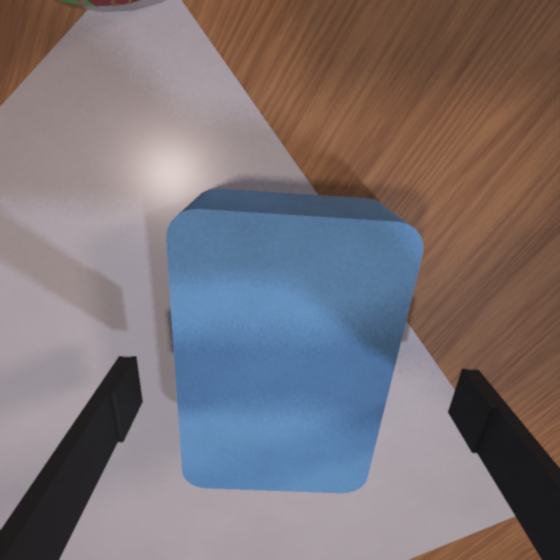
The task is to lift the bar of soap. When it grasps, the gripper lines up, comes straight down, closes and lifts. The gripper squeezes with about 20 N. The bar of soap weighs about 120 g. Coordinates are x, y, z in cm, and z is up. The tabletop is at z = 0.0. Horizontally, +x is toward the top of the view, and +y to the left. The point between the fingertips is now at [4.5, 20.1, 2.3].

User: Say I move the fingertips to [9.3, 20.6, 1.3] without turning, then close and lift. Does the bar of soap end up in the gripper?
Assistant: Yes.

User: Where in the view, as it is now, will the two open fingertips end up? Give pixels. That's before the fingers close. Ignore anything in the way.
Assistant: [107, 209] and [455, 226]

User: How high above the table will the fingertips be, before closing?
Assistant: 1.3 cm
